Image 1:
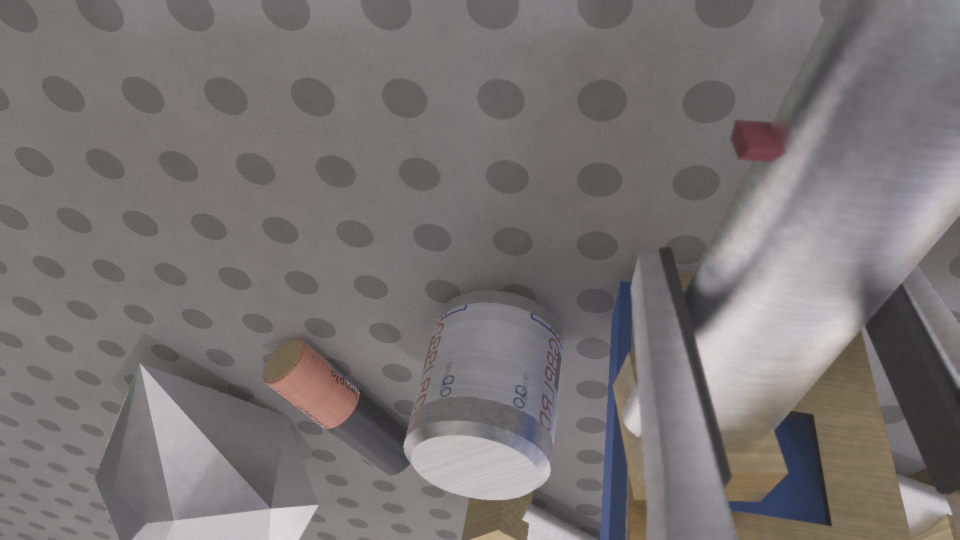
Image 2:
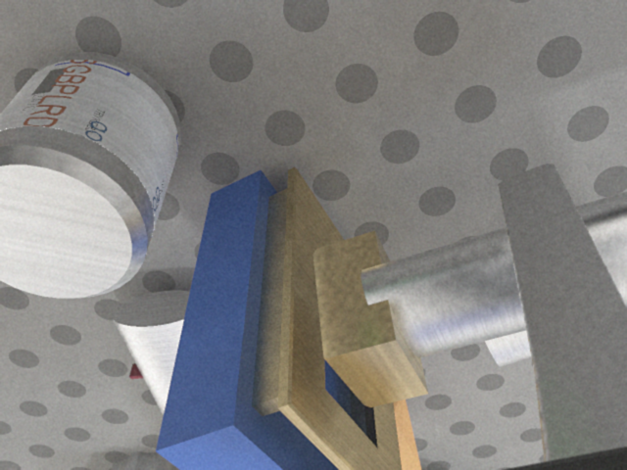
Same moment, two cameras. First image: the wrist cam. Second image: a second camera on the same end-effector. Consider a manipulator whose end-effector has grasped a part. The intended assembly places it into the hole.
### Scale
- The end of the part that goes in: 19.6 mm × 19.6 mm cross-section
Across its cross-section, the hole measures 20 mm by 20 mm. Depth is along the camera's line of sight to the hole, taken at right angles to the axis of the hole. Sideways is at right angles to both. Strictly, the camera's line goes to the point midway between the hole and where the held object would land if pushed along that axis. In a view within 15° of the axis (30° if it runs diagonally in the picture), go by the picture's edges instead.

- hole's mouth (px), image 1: [758, 457]
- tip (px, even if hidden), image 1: [681, 443]
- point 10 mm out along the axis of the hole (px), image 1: [777, 426]
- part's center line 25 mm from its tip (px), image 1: [741, 355]
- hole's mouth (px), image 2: [349, 372]
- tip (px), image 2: [338, 330]
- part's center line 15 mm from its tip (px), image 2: [428, 305]
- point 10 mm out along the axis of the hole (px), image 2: [400, 355]
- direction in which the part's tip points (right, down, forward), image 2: [-0.93, 0.29, 0.23]
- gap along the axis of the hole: 5 mm
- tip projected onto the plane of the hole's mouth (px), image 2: [314, 339]
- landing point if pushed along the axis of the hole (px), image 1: [675, 457]
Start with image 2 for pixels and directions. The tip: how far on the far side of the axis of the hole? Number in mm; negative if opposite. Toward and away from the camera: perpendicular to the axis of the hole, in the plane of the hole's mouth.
-12
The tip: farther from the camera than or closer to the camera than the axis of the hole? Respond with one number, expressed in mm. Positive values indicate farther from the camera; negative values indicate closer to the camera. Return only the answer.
-12
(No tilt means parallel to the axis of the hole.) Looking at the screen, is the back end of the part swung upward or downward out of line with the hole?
downward
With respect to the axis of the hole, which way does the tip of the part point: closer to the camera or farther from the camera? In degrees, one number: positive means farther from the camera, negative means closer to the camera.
-4.6
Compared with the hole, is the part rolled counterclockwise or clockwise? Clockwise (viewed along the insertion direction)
counterclockwise
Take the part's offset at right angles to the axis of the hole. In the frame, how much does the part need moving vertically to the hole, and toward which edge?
7 mm, toward the bottom edge
